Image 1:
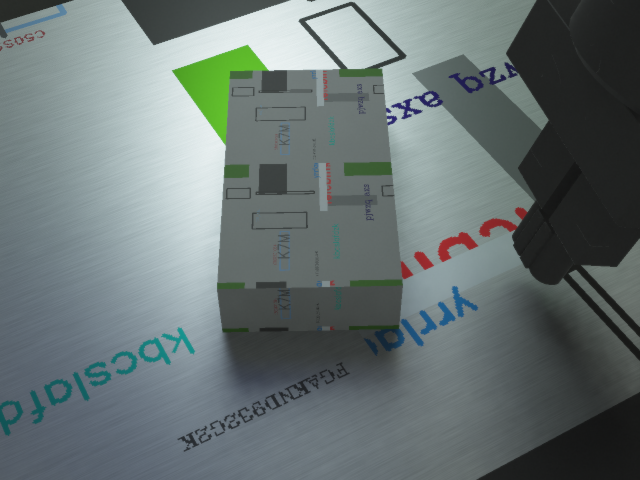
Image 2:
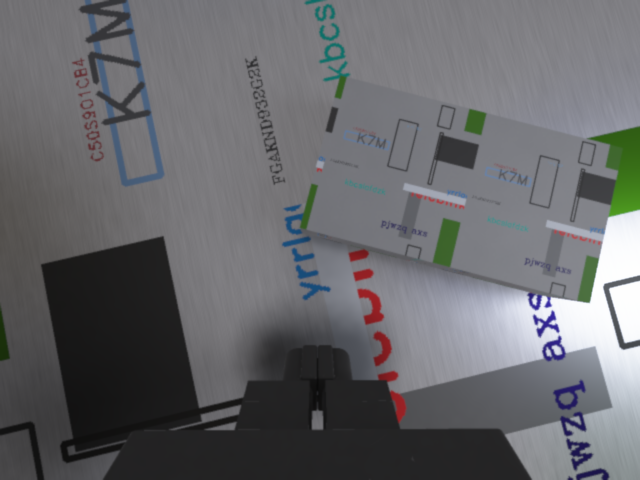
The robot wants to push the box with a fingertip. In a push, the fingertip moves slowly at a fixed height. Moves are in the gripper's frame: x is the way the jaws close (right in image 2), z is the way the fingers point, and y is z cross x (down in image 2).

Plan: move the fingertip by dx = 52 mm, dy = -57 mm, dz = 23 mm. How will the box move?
It slides along with almost no turn.

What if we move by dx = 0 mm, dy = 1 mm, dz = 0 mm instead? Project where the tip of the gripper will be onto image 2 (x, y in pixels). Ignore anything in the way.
(317, 362)

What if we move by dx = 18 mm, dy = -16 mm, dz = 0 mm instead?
(359, 328)

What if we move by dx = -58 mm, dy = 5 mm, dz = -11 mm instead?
(174, 389)

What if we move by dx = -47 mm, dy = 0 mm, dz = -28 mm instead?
(186, 412)

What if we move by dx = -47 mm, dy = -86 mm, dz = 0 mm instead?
(185, 158)
